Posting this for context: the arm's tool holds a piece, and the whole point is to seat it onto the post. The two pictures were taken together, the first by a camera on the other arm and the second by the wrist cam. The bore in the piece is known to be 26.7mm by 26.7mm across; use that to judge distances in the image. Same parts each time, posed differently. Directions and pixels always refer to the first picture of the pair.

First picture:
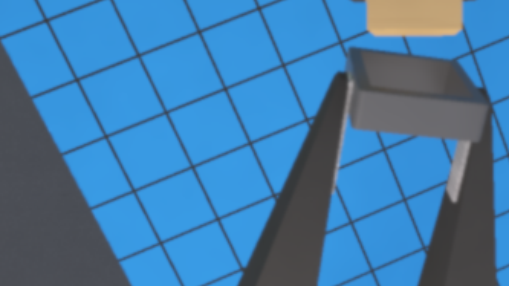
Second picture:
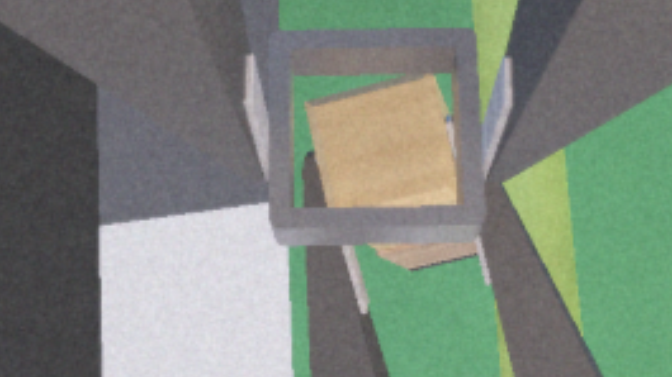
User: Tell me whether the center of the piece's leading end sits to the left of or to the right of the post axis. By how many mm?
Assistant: 0 mm

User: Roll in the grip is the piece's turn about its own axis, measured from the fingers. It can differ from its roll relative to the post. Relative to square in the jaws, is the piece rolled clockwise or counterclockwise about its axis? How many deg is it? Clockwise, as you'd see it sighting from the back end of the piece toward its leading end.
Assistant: 2° counterclockwise

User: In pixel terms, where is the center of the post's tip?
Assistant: (414, 31)

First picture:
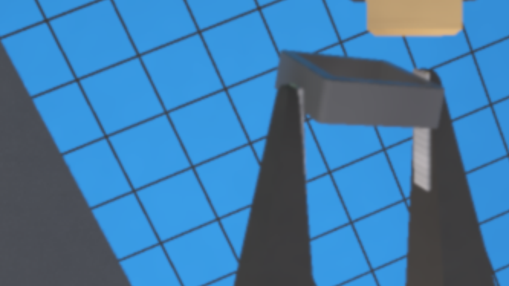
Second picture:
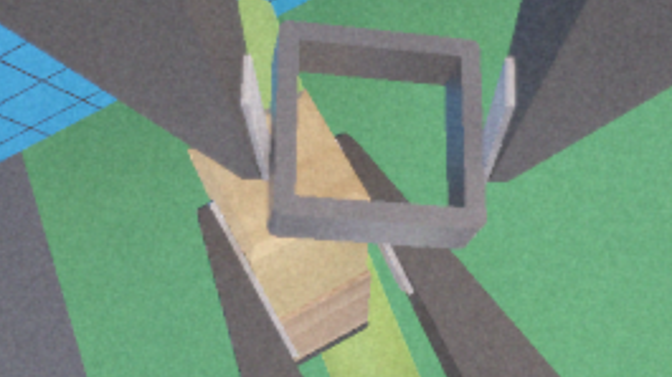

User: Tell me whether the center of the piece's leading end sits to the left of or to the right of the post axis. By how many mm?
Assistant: 14 mm left

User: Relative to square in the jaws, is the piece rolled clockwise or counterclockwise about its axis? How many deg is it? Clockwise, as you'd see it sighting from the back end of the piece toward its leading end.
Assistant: 0°

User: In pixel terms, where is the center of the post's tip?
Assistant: (414, 31)

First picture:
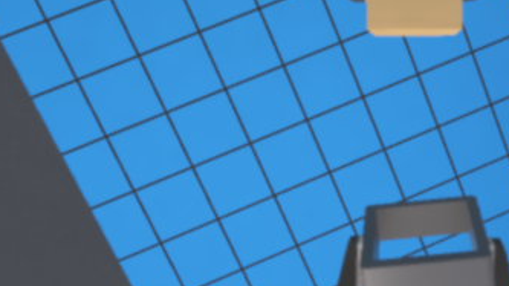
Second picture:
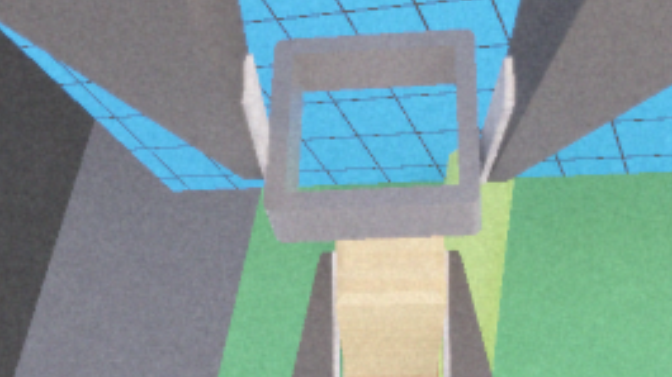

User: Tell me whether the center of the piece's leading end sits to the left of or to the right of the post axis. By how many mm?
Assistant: 2 mm right

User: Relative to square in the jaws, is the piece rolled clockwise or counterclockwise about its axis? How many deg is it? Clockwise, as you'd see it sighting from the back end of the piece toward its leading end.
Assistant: 1° clockwise

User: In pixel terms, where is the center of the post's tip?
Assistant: (414, 31)

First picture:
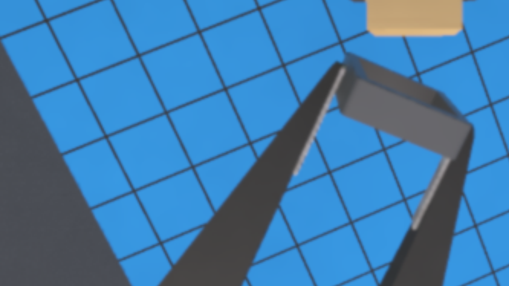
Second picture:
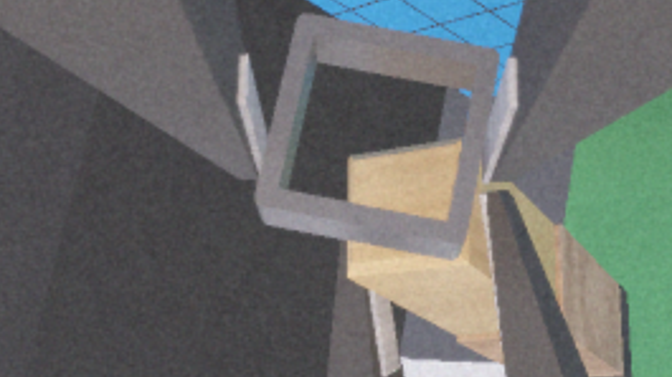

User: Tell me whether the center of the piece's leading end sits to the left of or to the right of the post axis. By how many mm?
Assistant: 3 mm left

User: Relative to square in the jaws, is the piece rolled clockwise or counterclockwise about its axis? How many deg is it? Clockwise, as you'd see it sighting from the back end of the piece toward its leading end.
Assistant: 11° clockwise

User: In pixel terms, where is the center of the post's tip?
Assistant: (414, 31)

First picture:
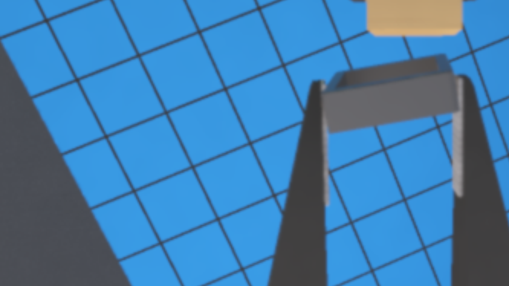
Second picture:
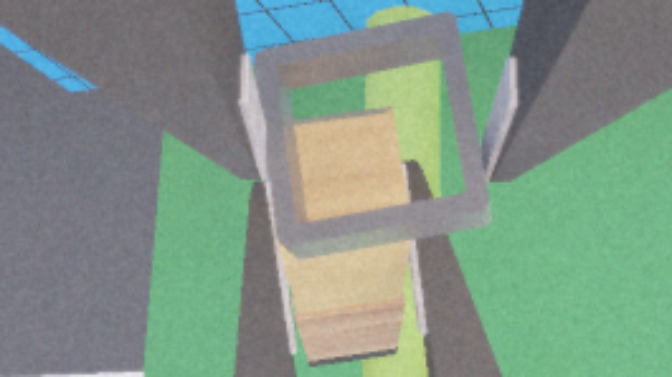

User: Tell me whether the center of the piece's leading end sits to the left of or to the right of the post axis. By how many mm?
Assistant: 7 mm left

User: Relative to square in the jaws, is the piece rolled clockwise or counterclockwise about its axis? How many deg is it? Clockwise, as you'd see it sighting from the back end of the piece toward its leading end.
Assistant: 9° counterclockwise

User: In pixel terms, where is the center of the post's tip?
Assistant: (414, 31)
